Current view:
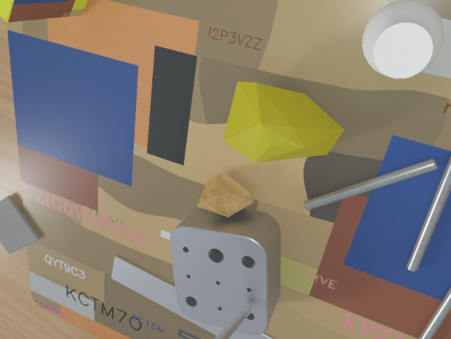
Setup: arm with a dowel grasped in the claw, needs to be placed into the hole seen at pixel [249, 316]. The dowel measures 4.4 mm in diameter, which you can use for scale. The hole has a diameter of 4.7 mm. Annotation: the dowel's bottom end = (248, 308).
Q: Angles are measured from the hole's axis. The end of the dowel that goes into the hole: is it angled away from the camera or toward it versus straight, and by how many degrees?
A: Away from the camera, 9°

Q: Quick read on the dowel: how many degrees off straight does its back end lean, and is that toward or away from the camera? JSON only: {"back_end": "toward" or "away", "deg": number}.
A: {"back_end": "toward", "deg": 9}

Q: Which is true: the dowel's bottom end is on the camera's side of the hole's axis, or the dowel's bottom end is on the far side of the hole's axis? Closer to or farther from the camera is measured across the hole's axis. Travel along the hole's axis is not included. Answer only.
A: camera's side

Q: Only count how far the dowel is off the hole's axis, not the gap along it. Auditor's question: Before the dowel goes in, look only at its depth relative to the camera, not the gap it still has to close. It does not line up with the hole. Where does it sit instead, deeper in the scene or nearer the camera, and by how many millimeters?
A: Nearer the camera, 6.7 mm

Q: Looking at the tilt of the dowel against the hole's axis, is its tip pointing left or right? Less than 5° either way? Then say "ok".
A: right

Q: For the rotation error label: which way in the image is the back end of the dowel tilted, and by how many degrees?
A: Left, 10°
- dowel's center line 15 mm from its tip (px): (234, 324)
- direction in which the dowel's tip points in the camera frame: [0.47, -0.17, 0.87]
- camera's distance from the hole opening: 20.9 cm
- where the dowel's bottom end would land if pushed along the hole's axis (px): (250, 304)
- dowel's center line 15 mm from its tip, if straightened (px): (237, 331)
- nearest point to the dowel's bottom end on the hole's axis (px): (248, 319)
